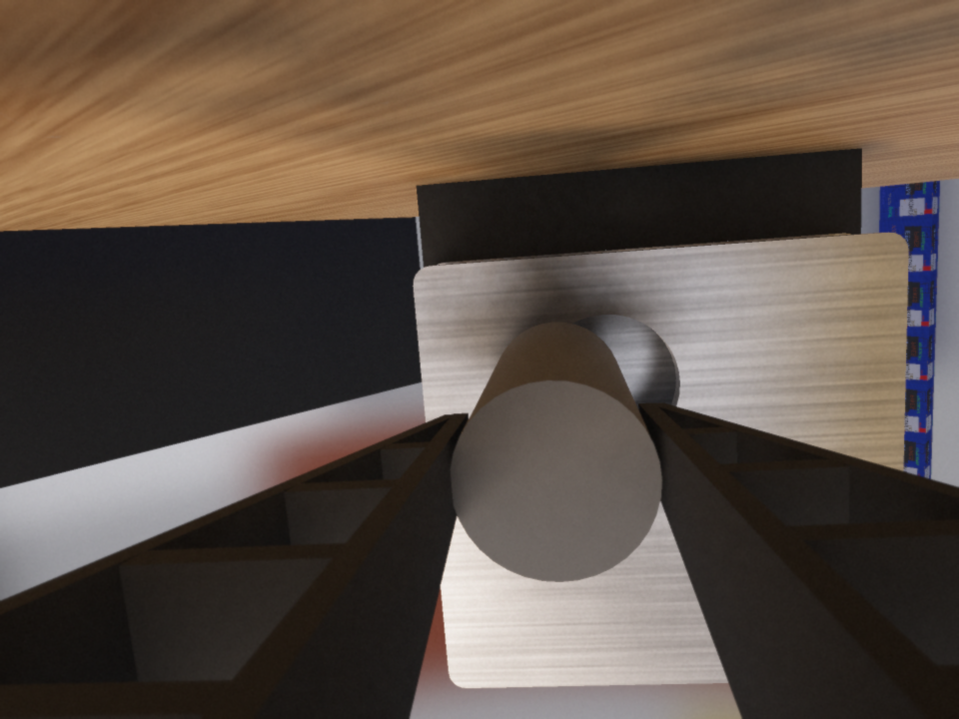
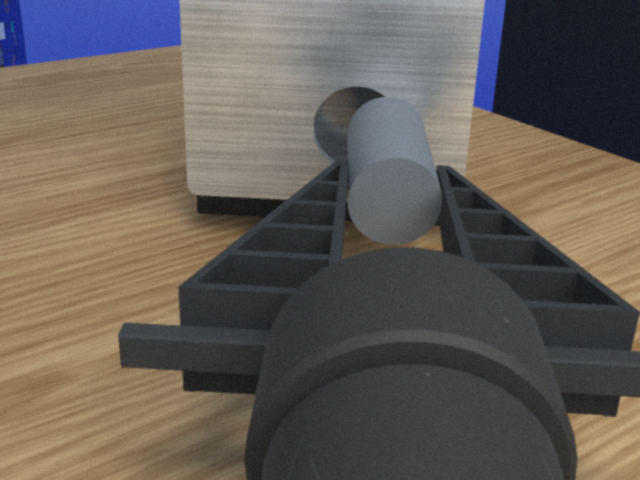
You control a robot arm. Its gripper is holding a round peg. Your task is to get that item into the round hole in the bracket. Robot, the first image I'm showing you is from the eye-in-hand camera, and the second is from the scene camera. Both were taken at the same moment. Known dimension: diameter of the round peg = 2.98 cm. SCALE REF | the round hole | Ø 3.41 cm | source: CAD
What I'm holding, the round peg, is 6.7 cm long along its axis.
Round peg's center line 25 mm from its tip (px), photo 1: (556, 410)
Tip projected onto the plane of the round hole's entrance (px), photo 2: (386, 133)
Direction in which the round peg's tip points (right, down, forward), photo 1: [0.10, -0.17, 0.98]
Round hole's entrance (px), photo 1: (606, 386)
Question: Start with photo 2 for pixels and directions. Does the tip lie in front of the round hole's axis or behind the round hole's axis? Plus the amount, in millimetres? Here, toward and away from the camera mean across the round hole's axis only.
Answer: Behind, 1.8 mm
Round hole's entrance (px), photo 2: (356, 129)
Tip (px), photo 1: (557, 384)
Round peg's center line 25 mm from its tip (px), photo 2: (389, 156)
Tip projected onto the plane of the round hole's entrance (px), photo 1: (557, 384)
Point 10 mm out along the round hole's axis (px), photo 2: (356, 137)
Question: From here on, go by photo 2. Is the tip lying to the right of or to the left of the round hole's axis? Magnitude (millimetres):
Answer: Right, 11.5 mm
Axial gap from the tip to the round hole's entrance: 0.6 mm
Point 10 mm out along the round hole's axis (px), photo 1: (610, 395)
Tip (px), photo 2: (386, 134)
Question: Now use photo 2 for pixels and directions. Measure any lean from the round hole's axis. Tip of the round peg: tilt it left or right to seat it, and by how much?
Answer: Right by 2°
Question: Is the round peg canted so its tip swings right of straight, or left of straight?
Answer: Left
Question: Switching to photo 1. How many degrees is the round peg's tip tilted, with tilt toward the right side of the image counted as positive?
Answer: 2°
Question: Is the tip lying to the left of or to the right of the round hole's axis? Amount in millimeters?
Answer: Left, 11.6 mm
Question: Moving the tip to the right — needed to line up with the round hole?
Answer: Yes
